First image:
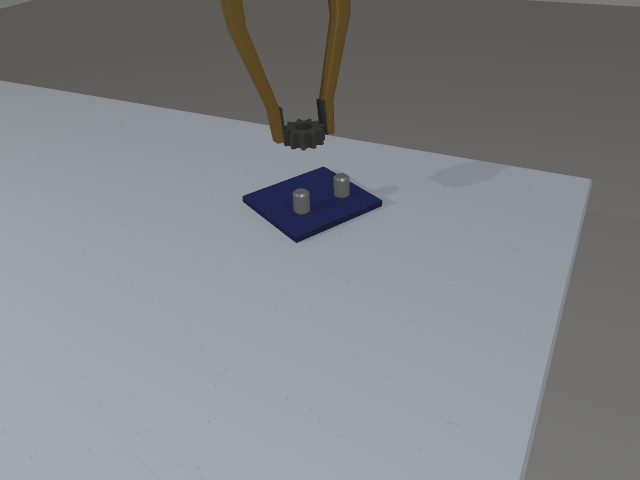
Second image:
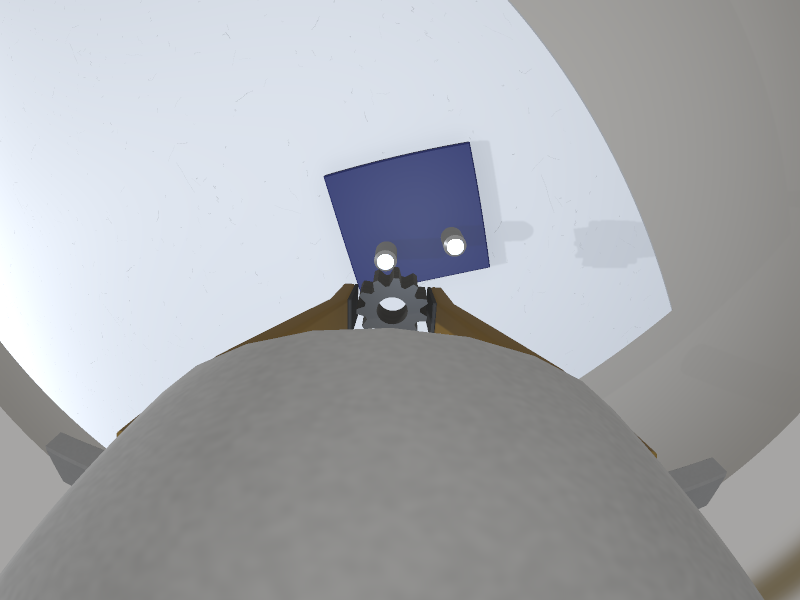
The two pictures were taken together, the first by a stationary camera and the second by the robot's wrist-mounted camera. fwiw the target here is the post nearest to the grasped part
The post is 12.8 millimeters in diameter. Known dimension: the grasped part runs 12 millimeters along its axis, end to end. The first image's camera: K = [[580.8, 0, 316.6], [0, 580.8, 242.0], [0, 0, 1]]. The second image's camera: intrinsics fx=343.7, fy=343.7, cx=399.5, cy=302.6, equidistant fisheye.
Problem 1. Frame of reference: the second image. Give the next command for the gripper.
Shift the grasped part 4.9 mm left. Then slide it straight on.
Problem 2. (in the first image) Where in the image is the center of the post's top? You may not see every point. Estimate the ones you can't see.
x=300, y=191
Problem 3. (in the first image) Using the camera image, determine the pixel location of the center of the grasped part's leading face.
x=304, y=141
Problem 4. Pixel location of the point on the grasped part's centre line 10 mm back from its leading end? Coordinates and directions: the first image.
x=303, y=128
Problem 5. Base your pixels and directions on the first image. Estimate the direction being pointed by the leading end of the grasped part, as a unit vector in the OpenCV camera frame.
[0.04, 0.83, 0.55]
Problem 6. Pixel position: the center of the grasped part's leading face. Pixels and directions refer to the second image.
x=392, y=298
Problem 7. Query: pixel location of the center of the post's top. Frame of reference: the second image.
x=385, y=262
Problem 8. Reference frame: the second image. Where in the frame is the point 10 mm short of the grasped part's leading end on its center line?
x=392, y=309
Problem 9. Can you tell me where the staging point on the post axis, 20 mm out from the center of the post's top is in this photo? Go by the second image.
x=383, y=277
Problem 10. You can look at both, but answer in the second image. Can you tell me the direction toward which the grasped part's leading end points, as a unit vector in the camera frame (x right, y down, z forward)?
[0.00, -0.49, 0.87]
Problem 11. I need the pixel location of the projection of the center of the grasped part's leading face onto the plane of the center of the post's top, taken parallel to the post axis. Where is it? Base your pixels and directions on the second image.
x=394, y=262
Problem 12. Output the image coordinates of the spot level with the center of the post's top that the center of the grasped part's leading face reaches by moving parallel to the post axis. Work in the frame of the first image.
x=306, y=190
